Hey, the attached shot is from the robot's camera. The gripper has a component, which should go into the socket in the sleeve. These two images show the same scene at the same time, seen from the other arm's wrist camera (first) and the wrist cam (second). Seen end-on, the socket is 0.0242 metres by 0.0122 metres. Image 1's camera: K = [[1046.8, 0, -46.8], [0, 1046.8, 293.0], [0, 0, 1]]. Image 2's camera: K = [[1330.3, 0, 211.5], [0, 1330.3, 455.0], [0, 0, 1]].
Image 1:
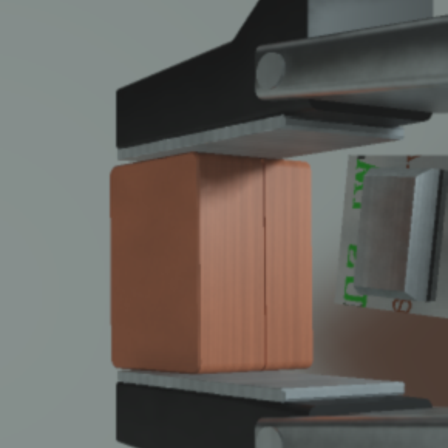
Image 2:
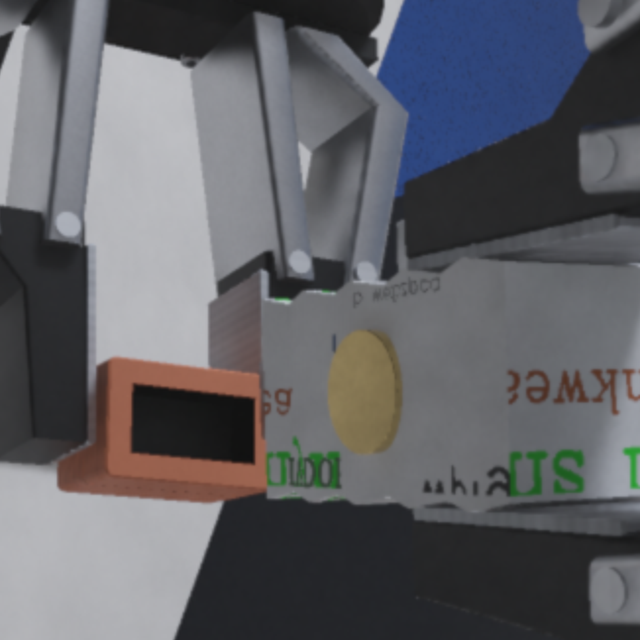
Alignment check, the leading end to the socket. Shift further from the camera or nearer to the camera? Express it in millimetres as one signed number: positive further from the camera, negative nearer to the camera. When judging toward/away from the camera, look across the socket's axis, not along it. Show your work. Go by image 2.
Image 2: leading end at (316, 400), socket at (194, 424)
Image 1: leading end at (383, 232), socket at (263, 267)
Let g be the gap along the axis, d the offset away from image 2's camera, and s the offset downward in image 2
s ≈ 2.5 mm
In image 2 it looks 19.4 mm out along the axis: 0.47 g + 0.88 d - 0.01 s = 19.4
In image 1 it looks 20.7 mm out along the axis: 0.69 g + 0.24 d - 0.68 s = 20.7
Solving: g = 30.4 mm, d = 5.8 mm
Answer: -5.8

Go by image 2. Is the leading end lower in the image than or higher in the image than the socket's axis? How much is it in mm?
Lower, 2.5 mm

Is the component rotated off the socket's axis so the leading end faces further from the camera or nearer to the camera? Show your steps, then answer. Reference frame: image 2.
Leading end at (316, 400)
50 mm back along its center line: (527, 386)
If it were straight, that would be at (526, 332)
The difference has a component of 13.3 px nearer to the camera
At about 6.18 px/mm, that's 13.3 / 6.18 = 2.2 mm
Its back end leans asin(2.2 / 50) = 3° that way, so its leading end points further from the camera
Answer: Further

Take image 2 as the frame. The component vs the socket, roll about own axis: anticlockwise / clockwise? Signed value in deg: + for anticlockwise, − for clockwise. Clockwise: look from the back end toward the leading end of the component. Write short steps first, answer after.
Across its leading end, its midline runs from (315, 367) to (317, 432)
Matched to the socket, that would run from (318, 368) to (313, 431)
So it's rolled about 7° anticlockwise
Answer: +7

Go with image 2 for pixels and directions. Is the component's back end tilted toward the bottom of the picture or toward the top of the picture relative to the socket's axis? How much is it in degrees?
Down, 7°

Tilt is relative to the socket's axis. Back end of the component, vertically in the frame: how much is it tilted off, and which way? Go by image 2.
7°, down
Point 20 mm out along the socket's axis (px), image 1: (345, 268)
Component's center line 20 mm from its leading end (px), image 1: (440, 235)
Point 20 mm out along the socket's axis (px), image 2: (249, 406)
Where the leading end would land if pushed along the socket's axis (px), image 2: (228, 428)
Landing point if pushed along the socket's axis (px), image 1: (263, 227)

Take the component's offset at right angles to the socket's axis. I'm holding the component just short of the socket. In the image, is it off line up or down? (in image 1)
up

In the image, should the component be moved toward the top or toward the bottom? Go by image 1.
Bottom
